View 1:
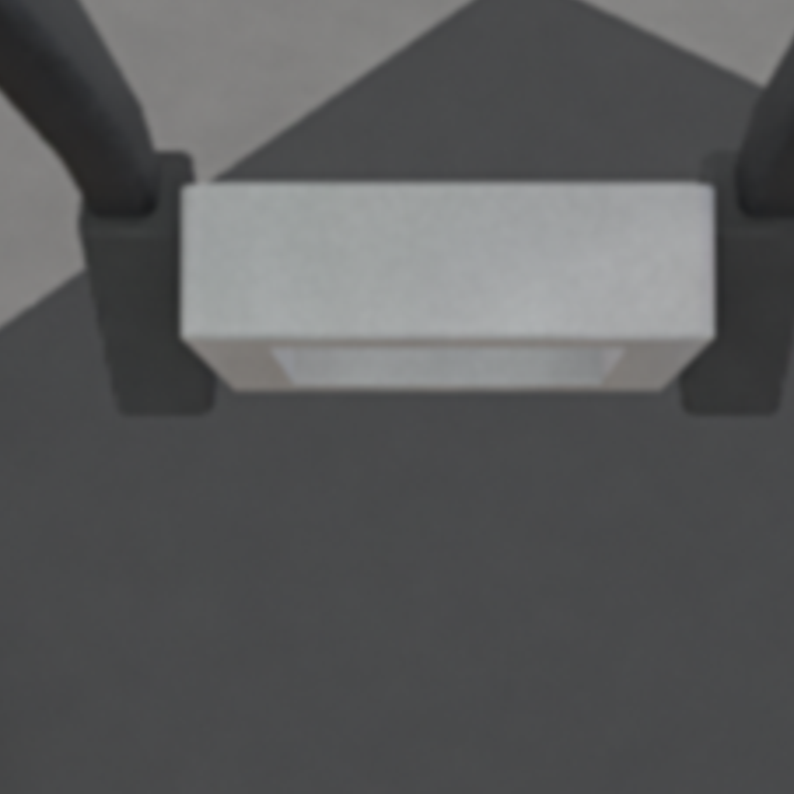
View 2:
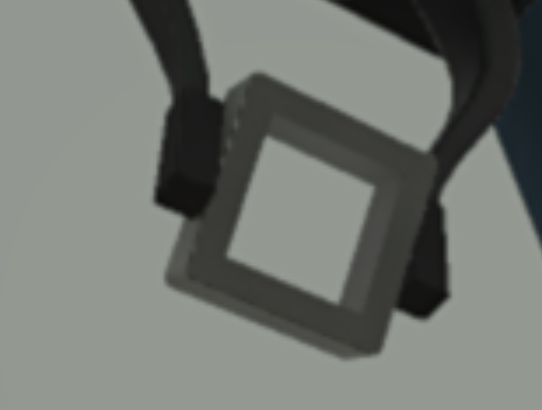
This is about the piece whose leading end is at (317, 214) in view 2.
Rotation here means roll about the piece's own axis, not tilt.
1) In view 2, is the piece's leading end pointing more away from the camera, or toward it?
Toward
